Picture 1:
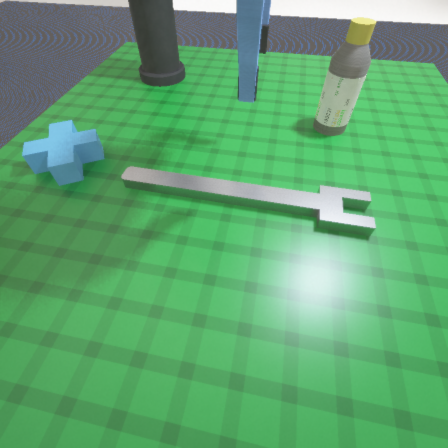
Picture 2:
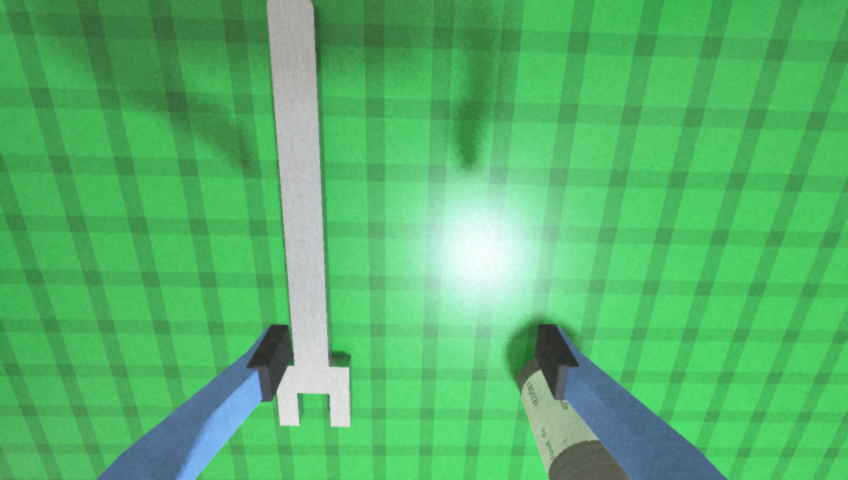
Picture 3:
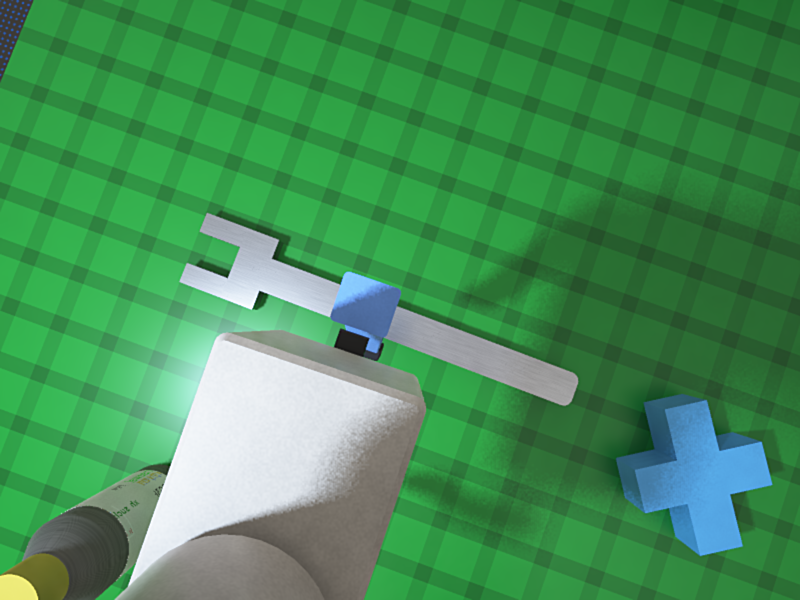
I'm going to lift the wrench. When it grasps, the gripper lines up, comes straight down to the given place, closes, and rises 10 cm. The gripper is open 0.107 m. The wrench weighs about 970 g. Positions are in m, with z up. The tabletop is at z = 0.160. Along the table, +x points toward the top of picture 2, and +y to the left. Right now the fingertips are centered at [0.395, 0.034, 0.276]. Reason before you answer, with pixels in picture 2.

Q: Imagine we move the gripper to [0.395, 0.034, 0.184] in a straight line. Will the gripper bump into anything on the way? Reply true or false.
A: Path of the gripper's tip: [414, 340] to [414, 256]
Height above the table: 0.116 m to 0.024 m
Nothing is in the way.
Answer: false
